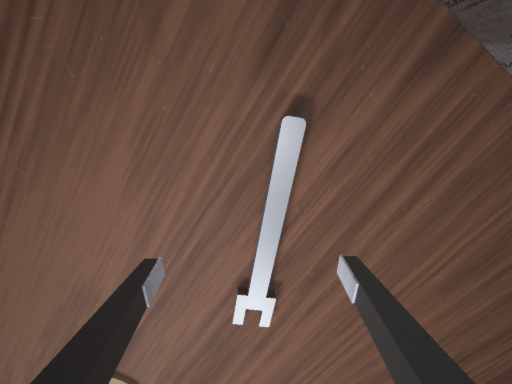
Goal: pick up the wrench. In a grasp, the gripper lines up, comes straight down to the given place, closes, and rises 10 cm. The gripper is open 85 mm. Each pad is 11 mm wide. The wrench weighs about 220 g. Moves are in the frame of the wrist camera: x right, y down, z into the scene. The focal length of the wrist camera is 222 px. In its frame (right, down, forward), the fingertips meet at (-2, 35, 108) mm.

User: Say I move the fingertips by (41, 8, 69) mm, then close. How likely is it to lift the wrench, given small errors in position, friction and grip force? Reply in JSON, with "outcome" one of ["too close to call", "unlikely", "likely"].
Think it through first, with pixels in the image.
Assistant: Open fingertips: (250, 247) and (357, 246)
Their height above the table: 5 mm
Way in: clear.
The fingers overlap it by 4 mm from their tips.
Width at the pads: 14 mm
Once gripped, the pads press on it head-on.
Weight: about 220 g
Center of mass: (266, 247), 1 mm horizontally from the middle of where it's gripped
The pads can hold that.
Answer: {"outcome": "likely"}

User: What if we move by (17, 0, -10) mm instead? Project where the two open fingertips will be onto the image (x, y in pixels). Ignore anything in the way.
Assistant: (193, 273) and (384, 271)

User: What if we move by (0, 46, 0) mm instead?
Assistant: (163, 360) and (338, 356)

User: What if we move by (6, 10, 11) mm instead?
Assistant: (182, 276) and (340, 274)

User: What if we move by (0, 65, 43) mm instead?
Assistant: (190, 341) and (314, 338)

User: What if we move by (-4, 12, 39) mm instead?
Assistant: (182, 264) and (310, 262)

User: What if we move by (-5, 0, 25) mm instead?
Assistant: (172, 252) and (315, 250)

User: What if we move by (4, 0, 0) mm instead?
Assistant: (172, 266) and (346, 263)
